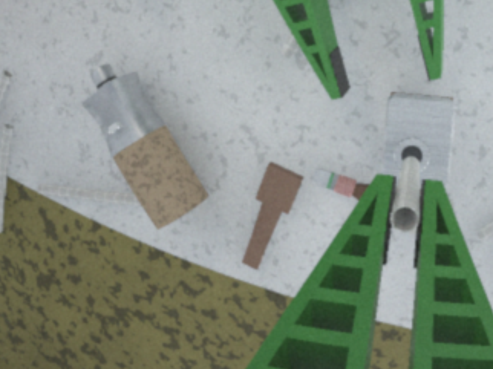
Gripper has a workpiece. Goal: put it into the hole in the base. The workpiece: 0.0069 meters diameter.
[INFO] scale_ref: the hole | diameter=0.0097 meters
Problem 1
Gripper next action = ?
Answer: It's lined up and straight, so slide it straight in.
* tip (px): [410, 165]
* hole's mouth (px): [411, 155]
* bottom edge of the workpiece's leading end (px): [410, 173]
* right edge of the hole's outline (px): [422, 156]
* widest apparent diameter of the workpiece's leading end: 18 px
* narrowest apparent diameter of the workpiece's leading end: 17 px
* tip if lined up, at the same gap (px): [410, 165]
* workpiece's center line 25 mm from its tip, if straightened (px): [409, 176]
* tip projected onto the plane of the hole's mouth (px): [411, 155]
